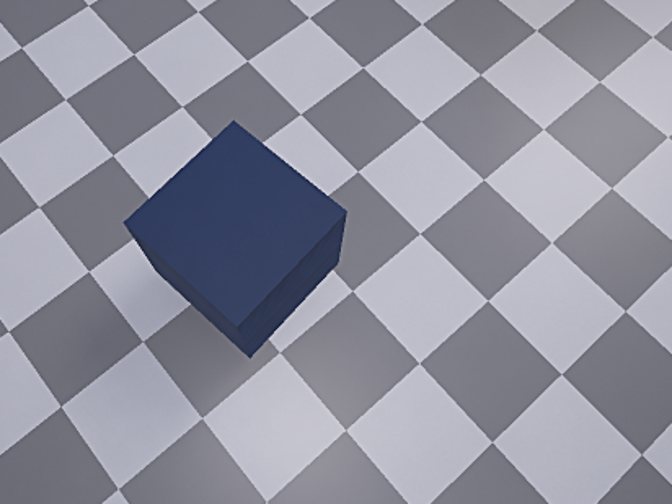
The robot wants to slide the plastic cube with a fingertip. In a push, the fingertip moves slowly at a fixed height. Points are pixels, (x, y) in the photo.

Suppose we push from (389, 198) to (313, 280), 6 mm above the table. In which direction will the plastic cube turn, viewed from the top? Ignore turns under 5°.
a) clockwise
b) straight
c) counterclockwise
a
